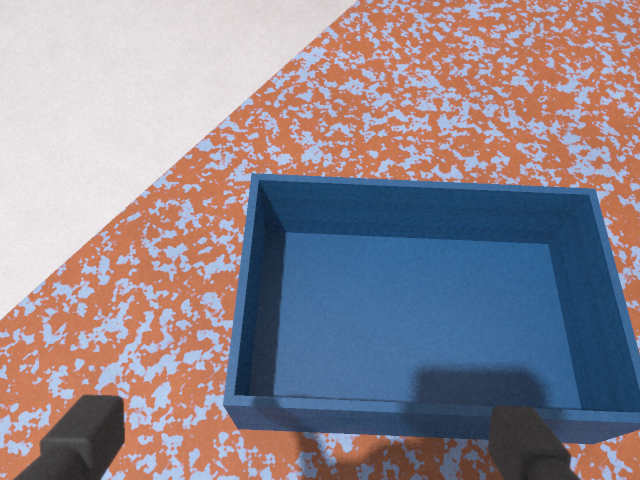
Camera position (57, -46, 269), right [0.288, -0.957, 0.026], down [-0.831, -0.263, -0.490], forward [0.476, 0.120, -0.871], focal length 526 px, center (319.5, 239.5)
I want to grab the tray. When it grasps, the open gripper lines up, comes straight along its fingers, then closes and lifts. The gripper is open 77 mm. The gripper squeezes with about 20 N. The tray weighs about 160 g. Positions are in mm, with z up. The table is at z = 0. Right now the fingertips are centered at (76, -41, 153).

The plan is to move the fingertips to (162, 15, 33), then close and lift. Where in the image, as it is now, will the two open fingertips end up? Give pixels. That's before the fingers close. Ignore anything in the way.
(174, 260) and (329, 264)

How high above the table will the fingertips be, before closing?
33 mm

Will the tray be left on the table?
No

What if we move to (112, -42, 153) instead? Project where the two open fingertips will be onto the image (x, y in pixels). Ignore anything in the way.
(199, 275) and (515, 284)

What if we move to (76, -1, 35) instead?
(121, 445) and (307, 449)

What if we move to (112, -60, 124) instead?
(276, 334) and (544, 341)

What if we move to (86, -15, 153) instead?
(40, 340) and (381, 350)
